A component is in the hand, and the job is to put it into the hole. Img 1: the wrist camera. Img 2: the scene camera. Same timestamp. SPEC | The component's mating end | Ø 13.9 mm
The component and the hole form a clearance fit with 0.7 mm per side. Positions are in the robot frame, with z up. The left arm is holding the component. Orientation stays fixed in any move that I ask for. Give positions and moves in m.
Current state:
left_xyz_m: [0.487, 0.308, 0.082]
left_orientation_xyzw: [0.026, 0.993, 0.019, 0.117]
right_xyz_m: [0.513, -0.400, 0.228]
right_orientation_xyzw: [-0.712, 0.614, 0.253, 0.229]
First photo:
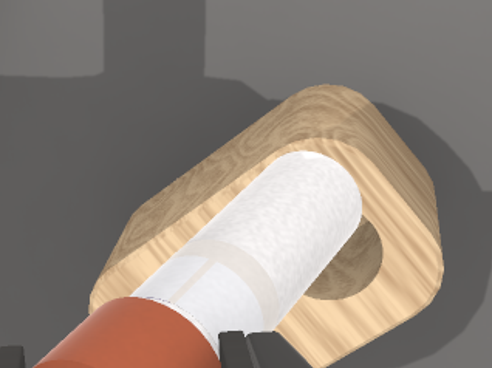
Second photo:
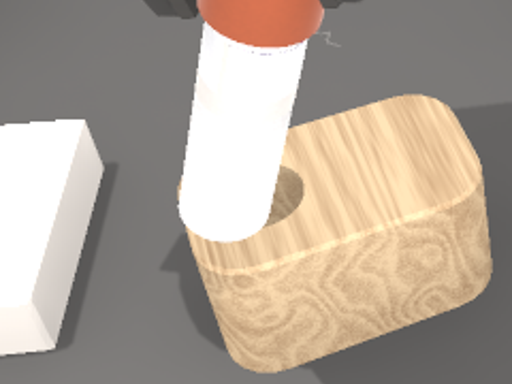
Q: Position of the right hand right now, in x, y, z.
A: [0.513, -0.400, 0.228]
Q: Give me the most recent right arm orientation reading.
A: [-0.712, 0.614, 0.253, 0.229]
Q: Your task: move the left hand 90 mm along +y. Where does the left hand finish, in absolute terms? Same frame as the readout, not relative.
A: [0.487, 0.398, 0.082]
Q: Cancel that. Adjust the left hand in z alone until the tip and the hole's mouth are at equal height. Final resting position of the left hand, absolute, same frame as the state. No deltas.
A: [0.487, 0.308, 0.073]
